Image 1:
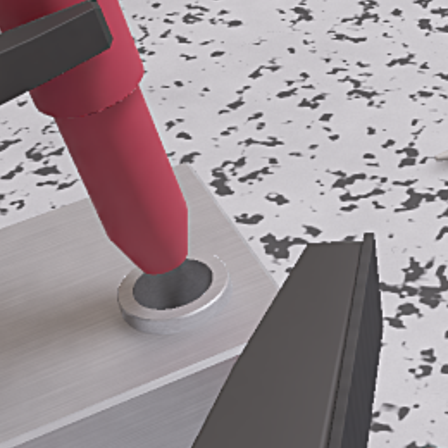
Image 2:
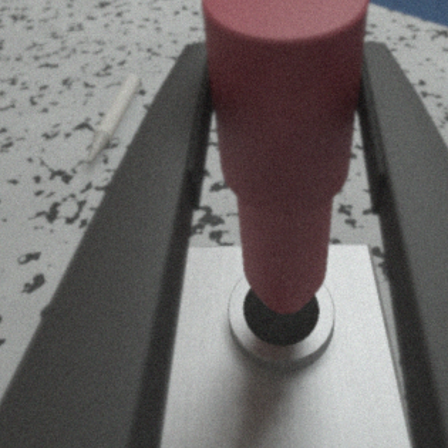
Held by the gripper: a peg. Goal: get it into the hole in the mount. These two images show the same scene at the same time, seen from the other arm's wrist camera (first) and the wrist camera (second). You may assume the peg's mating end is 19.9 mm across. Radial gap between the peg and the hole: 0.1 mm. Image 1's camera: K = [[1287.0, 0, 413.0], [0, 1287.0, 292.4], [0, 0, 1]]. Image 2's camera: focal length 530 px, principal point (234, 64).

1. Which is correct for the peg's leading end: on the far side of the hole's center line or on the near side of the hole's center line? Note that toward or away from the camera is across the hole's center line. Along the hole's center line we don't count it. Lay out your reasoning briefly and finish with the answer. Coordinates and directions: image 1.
Image 1: tip at (163, 257), hole at (172, 283)
Image 2: tip at (284, 289), hole at (281, 307)
Let g be the gap along the axis, d the offset away from image 1's camera, and s the offset to the right in image 1
s ≈ -0.4 mm
In image 1 it looks 6.7 mm out along the axis: 0.81 g + 0.58 d = 6.7
In image 2 it looks 1.0 mm across the axis (right is positive): -0.99 d + 0.12 s = 1.0
Solving: g = 9.0 mm, d = -1.1 mm
Answer: near side
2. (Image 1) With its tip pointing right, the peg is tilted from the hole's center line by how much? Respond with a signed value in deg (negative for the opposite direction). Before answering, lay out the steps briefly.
Tip at (163, 257)
50 mm back along its center line: (88, 83)
If it were straight, that would be at (108, 76)
The difference has a component of 21.0 px left
At about 4.67 px/mm, that's 21.0 / 4.67 = 4.5 mm
Its tail end leans asin(4.5 / 50) = 5° that way, so its tip points right
Answer: 5
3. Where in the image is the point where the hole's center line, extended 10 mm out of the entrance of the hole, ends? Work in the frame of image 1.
(163, 251)
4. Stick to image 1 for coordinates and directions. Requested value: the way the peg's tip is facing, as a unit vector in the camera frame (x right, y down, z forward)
[0.20, 0.74, 0.64]
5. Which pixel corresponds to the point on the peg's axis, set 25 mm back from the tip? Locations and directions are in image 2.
(284, 232)
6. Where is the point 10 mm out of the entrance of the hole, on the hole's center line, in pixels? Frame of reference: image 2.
(280, 285)
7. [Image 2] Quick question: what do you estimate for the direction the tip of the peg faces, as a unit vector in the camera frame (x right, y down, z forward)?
[0.06, 0.77, 0.63]
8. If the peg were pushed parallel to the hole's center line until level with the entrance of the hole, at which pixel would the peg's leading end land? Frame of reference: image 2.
(284, 309)
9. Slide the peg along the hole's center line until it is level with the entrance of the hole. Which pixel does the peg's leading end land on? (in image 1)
(171, 286)
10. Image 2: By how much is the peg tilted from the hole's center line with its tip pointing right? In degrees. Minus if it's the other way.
0
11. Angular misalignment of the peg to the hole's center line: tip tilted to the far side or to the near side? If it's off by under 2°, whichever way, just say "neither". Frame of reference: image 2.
far side
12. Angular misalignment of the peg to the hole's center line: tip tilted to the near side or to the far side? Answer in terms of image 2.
far side
